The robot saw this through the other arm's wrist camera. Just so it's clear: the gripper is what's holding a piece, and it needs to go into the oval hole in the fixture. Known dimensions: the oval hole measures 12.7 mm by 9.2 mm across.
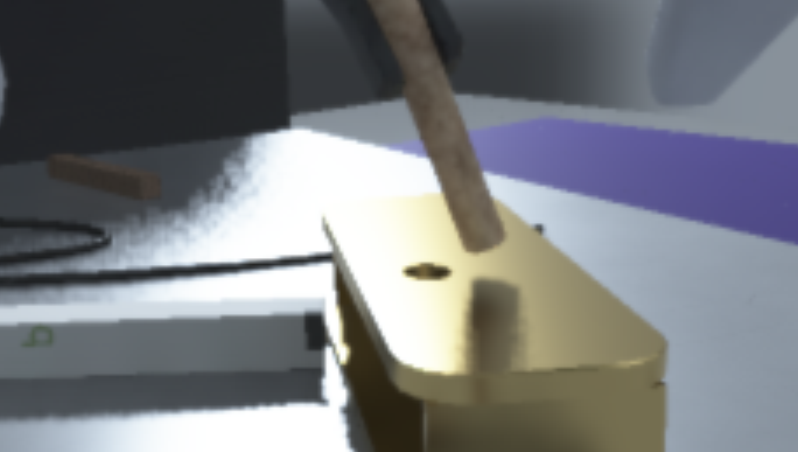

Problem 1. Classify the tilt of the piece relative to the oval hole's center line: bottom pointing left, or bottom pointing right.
right

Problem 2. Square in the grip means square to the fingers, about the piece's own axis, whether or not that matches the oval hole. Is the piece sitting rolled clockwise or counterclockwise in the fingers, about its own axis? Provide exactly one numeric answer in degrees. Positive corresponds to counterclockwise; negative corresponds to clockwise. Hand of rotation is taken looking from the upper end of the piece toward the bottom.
-8

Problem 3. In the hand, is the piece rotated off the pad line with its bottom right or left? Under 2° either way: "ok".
ok
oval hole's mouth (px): [426, 271]
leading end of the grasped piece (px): [485, 243]
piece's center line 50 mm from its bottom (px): [393, 3]
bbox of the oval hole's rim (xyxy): [403, 263, 450, 280]
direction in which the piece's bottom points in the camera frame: [0.37, 0.89, 0.25]
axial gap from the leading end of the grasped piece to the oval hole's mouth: 5.6 mm
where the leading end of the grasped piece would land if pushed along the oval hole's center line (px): [485, 270]
